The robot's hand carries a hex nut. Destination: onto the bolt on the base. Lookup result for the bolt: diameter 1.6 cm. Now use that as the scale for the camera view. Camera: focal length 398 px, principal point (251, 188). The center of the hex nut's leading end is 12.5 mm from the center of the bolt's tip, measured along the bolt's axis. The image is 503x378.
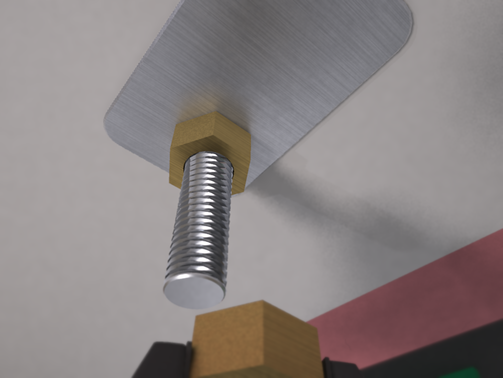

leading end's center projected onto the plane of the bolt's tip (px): (251, 290)
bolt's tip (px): (194, 294)

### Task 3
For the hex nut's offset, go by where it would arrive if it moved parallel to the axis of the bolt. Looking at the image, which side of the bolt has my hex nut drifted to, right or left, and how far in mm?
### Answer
Right, 14 mm

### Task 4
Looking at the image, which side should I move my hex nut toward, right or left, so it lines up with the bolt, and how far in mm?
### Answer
Left, 14 mm

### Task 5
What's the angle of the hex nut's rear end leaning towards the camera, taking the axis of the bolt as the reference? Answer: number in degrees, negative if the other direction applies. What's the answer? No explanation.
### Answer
6
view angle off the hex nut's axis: 58°
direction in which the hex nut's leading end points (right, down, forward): [0.02, -0.60, 0.80]

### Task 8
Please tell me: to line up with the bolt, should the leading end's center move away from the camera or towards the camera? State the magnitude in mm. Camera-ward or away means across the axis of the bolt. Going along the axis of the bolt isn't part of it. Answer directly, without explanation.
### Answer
away, 3 mm
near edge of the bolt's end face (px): (193, 277)
